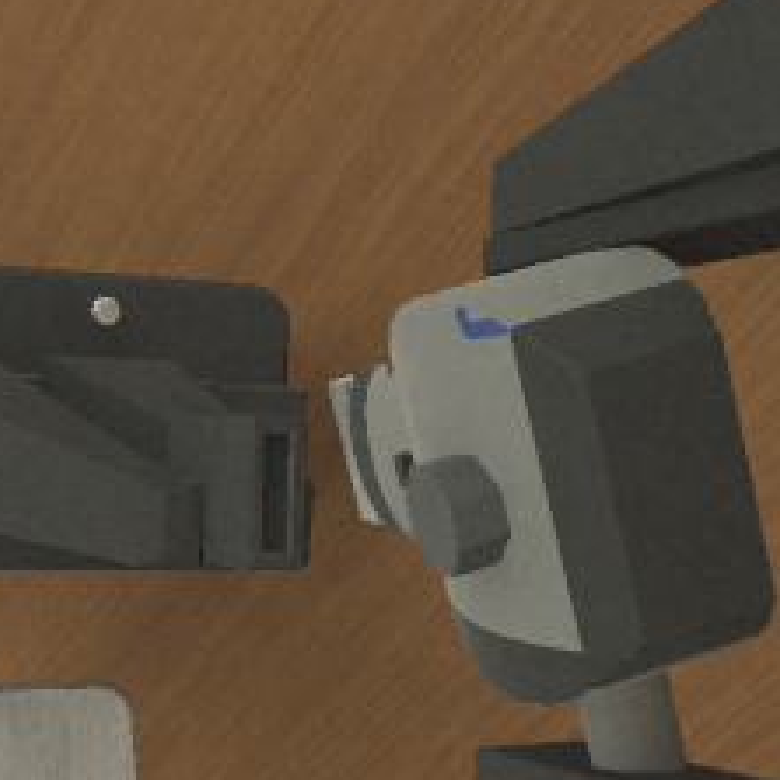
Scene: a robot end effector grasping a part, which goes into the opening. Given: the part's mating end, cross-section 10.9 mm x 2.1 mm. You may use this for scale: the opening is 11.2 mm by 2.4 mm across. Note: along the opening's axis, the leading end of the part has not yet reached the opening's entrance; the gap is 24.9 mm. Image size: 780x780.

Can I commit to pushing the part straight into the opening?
No. Swing the part's rear end 3° up in the image and 7° away from the camera, pivoting on its tip. Turn it 18° clockwise, as seen from its rear end. Move the part 4.1 mm down in the image and 4.8 mm away from the camera. Then guide it straight in.

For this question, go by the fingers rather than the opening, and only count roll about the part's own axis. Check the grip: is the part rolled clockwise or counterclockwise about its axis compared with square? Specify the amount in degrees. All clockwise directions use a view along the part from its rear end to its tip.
counterclockwise, 17°
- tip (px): [356, 447]
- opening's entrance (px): [278, 493]
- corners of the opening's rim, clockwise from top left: [267, 432], [291, 433], [288, 552], [264, 552]
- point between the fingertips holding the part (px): [531, 511]
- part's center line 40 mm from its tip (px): [628, 482]
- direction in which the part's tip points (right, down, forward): [-0.23, -0.08, 0.97]
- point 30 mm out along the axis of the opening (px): [443, 504]
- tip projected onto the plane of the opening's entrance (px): [232, 447]
